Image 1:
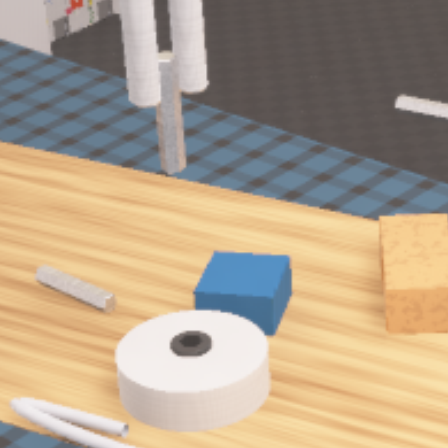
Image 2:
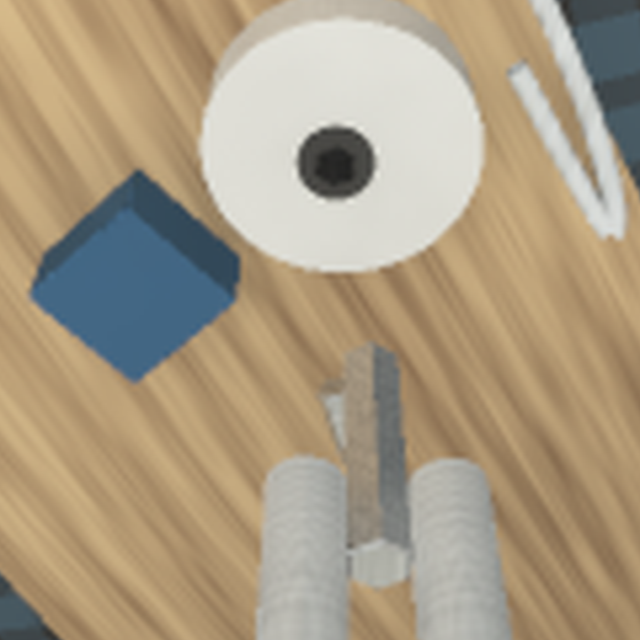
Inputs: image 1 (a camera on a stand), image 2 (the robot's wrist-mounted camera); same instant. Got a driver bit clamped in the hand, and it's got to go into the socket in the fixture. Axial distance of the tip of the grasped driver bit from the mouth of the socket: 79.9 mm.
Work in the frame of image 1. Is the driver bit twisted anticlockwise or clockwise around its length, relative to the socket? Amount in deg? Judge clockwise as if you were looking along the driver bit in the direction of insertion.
Unclear from this view: probably between 2° clockwise and 30° anticlockwise. I'd look again from closer, or from another side.
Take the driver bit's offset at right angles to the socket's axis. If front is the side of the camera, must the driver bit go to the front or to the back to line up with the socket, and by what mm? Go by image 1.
To the back, 8.4 mm.
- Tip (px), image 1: [173, 168]
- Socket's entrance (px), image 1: [191, 341]
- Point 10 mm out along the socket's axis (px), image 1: [189, 319]
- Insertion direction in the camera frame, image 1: [0.09, 0.85, 0.51]
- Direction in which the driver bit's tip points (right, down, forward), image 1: [0.09, 0.85, 0.51]
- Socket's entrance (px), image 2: [336, 166]
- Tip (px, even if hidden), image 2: [370, 363]
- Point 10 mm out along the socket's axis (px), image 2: [336, 188]
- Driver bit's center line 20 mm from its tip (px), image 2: [374, 446]
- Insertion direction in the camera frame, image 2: [-0.01, -0.34, 0.94]
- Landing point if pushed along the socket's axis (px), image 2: [359, 136]
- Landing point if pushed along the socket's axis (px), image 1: [189, 352]
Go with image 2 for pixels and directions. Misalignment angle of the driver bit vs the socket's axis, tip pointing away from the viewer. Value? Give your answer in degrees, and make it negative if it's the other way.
0
